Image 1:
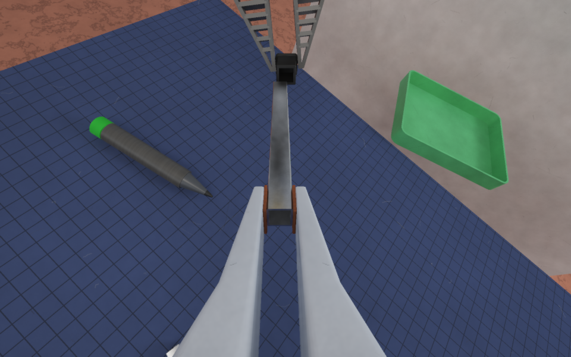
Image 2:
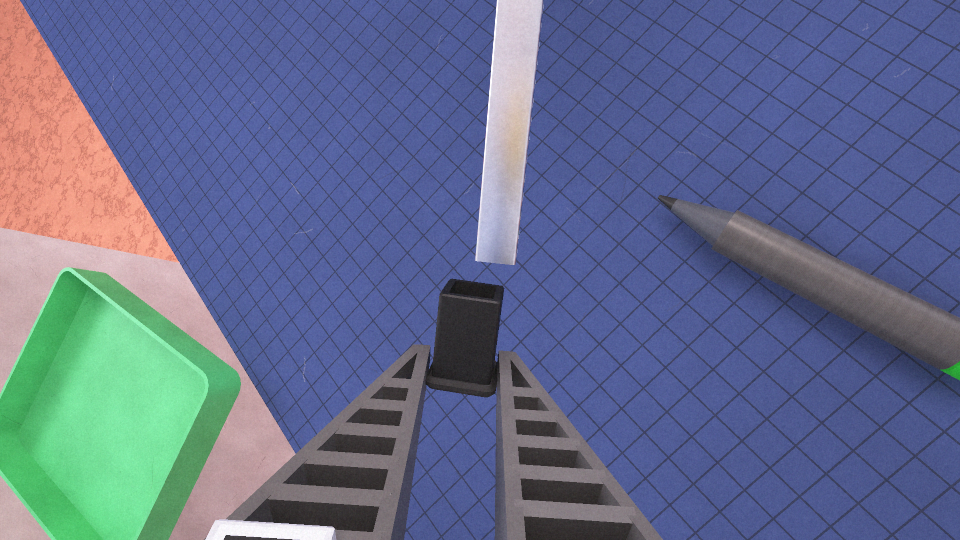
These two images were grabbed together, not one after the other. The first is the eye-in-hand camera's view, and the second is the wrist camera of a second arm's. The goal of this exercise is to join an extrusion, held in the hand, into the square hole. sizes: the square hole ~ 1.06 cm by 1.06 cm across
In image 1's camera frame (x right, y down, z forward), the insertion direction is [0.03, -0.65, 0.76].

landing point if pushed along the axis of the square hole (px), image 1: (280, 84)
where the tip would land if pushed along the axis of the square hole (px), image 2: (493, 284)
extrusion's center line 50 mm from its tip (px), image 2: (516, 44)
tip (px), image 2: (496, 258)
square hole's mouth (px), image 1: (286, 75)
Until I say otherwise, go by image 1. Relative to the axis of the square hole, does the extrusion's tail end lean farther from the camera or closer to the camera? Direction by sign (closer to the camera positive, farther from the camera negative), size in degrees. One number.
0.6
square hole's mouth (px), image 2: (473, 289)
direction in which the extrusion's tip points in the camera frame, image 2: [-0.08, 0.96, 0.25]
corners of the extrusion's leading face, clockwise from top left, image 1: (273, 81), (286, 81), (286, 94), (273, 94)
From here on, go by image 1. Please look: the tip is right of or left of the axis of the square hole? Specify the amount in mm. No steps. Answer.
left, 3.9 mm
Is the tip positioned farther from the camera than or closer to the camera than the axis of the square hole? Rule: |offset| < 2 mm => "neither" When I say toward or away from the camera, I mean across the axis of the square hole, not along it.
farther
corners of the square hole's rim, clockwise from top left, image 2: (455, 280), (496, 286), (493, 298), (448, 292)
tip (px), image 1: (280, 88)
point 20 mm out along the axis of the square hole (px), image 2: (483, 207)
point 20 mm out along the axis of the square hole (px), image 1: (285, 86)
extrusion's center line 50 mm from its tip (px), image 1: (279, 121)
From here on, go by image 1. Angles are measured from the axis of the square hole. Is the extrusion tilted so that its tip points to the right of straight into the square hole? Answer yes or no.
no
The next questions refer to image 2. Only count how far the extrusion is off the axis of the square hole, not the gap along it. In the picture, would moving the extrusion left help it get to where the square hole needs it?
Yes
